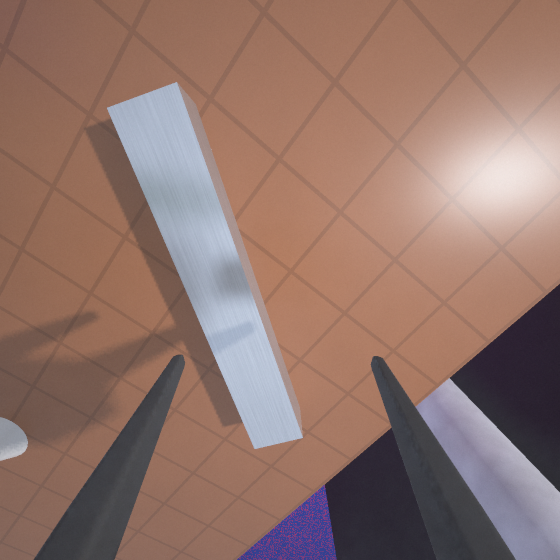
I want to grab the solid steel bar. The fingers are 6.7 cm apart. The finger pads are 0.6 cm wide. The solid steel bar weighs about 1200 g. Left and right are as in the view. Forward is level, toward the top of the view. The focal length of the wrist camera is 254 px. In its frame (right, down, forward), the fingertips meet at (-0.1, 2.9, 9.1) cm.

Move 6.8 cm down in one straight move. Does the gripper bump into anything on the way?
Yes

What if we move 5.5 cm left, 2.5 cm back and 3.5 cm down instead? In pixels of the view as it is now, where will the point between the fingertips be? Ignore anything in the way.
(172, 362)

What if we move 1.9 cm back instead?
(278, 403)

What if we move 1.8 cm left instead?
(228, 359)

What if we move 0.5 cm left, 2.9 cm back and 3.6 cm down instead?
(268, 367)

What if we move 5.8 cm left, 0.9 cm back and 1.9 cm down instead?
(145, 352)

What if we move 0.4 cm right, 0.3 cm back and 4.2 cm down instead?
(286, 316)

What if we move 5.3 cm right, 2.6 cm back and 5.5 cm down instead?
(367, 342)
